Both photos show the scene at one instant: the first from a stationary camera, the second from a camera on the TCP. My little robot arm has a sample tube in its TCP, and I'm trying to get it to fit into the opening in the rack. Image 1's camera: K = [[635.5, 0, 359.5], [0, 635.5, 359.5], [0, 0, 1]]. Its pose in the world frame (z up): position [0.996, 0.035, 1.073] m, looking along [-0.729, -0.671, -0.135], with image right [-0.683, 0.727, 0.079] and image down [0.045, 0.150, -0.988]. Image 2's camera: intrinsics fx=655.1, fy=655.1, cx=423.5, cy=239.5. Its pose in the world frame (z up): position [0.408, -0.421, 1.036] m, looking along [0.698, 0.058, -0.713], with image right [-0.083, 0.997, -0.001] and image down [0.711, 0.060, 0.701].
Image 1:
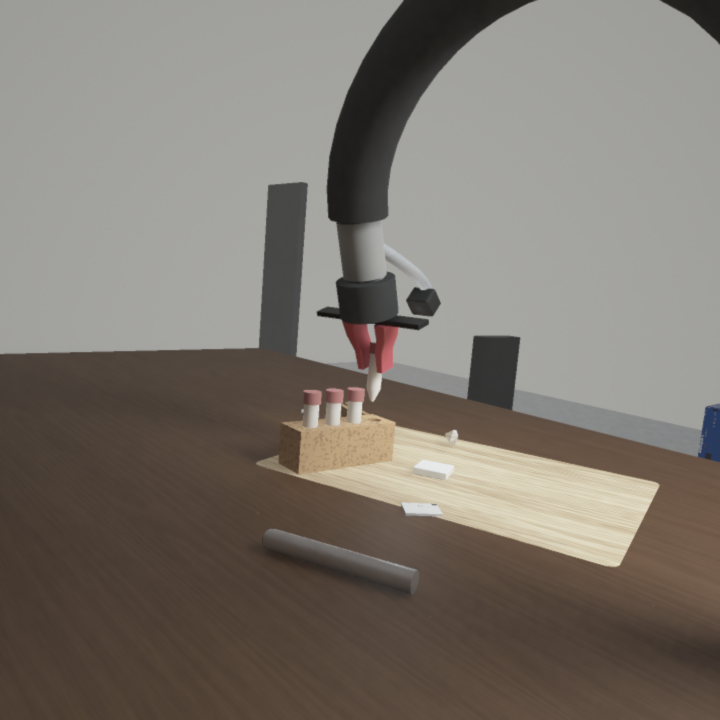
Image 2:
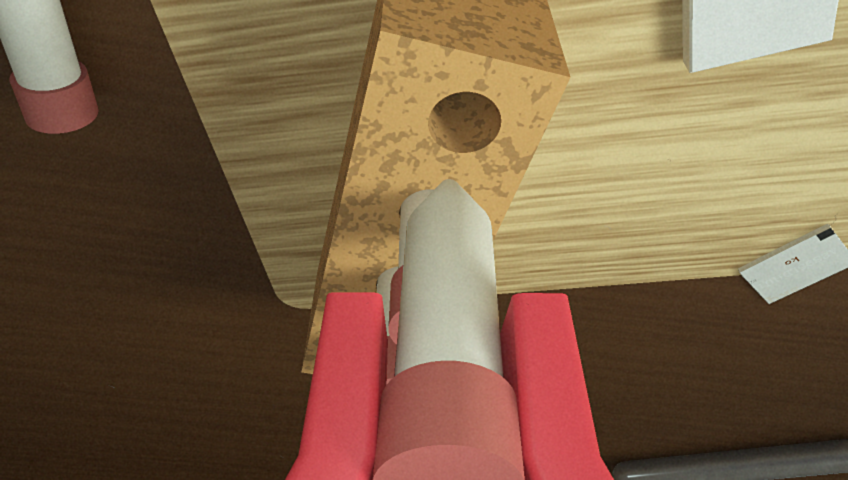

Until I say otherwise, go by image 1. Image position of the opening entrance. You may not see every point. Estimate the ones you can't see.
(373, 419)
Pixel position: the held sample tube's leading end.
(371, 401)
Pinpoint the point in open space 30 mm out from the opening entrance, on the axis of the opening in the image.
(376, 392)
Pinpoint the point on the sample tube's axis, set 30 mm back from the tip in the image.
(375, 373)
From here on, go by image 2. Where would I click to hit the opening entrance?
(464, 123)
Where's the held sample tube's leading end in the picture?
(449, 187)
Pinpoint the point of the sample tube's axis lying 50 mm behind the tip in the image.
(448, 398)
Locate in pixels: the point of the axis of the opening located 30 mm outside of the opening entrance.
(471, 218)
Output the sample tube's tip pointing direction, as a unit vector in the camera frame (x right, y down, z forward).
[0.03, -0.63, 0.78]
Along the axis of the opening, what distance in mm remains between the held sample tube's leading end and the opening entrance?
20 mm
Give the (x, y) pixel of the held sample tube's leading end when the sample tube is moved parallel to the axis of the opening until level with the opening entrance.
(446, 127)
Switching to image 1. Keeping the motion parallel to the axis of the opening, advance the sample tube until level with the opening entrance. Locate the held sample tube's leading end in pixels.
(370, 419)
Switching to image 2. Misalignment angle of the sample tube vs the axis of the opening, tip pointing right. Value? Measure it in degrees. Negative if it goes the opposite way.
+1
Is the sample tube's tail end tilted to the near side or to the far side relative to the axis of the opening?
near side
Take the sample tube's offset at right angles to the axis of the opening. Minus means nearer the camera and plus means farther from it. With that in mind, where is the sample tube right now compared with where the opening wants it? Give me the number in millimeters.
+1 mm
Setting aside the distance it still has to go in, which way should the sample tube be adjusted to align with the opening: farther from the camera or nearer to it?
Nearer
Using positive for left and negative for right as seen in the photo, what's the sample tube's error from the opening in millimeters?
+4 mm
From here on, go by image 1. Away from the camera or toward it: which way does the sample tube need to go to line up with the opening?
toward
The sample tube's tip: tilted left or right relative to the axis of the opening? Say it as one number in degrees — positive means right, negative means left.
-2
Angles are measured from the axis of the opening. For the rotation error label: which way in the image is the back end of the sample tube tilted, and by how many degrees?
Right, 2°
